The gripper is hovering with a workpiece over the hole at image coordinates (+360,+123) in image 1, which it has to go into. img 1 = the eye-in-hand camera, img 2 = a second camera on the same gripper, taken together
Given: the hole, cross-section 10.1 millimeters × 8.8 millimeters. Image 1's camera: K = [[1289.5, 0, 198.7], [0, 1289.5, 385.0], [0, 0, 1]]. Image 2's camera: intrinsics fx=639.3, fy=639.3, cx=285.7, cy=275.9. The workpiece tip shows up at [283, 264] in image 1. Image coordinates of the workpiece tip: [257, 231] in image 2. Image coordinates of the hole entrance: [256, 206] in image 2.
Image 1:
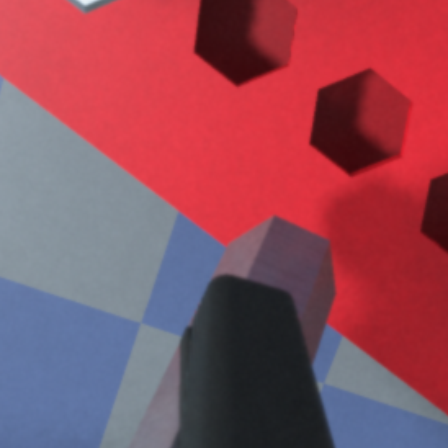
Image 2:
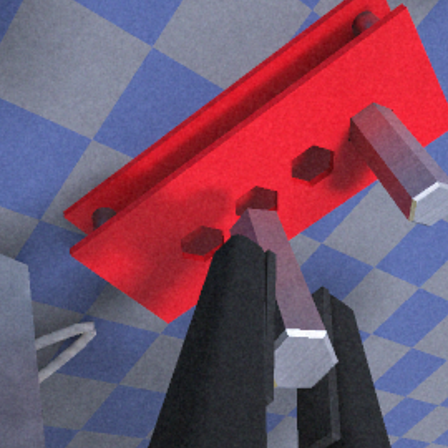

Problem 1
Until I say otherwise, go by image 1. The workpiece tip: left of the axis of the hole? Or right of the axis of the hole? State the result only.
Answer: Left
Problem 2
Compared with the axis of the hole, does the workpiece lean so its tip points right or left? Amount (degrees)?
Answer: Right, 12°
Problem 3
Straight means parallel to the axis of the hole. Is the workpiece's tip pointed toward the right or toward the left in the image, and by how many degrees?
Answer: Toward the right, 12°
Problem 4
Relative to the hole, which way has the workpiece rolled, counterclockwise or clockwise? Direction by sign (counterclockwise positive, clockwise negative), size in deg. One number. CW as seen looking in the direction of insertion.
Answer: 15
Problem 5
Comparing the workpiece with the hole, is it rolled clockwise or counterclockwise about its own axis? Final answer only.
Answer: Counterclockwise
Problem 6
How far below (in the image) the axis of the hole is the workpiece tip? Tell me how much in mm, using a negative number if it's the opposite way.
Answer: 8.6
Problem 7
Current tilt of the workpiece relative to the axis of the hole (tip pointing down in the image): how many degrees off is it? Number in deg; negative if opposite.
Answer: -14
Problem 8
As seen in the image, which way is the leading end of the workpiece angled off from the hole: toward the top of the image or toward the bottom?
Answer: top
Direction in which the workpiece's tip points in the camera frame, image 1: [0.25, -0.56, 0.79]
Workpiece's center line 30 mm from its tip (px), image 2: [289, 329]
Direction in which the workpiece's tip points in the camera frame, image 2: [-0.17, -0.48, 0.86]
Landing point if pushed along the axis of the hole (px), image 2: [228, 170]
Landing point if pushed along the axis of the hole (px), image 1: [279, 214]
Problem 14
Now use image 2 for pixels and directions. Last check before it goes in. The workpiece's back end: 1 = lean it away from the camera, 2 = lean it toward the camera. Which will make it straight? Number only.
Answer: 1
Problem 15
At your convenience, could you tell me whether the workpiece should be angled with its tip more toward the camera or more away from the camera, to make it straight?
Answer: Toward
